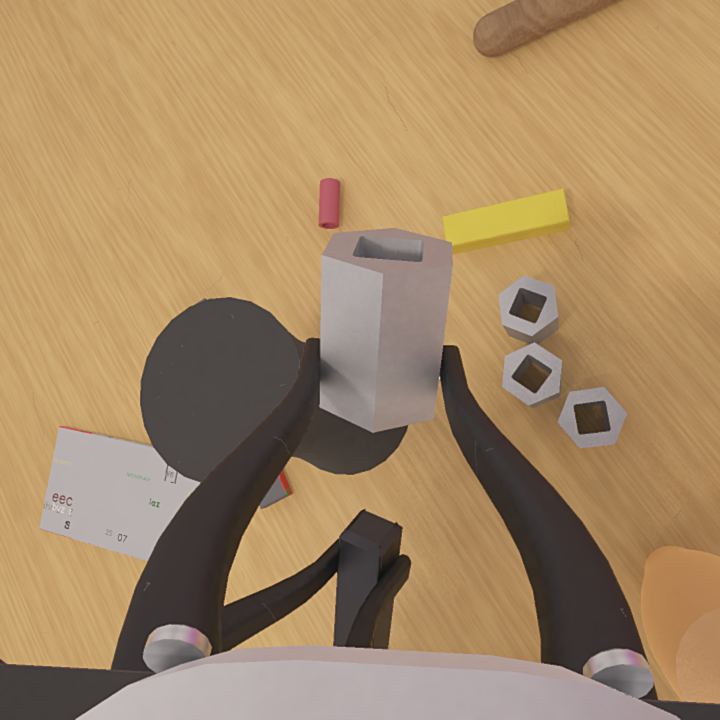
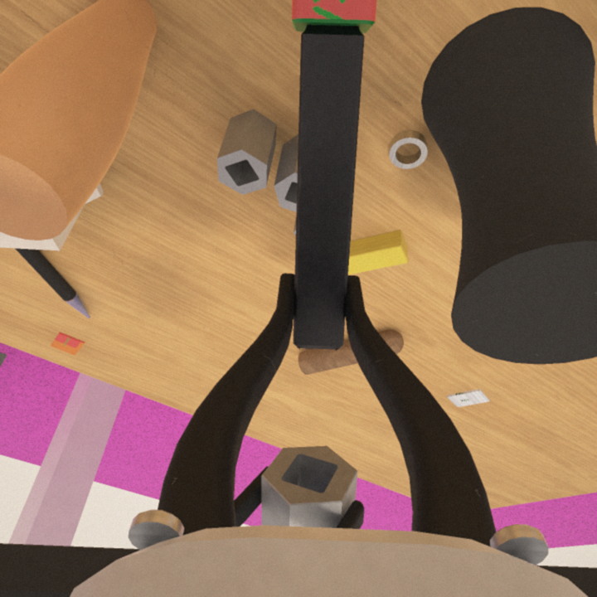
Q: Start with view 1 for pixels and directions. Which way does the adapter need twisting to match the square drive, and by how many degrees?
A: Clockwise, 22.5°
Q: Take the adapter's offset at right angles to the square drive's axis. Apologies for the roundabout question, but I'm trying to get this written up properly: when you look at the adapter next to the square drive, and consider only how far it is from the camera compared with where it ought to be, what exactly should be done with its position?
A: Move it farther from the camera
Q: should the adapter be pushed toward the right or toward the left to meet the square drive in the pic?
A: toward the right
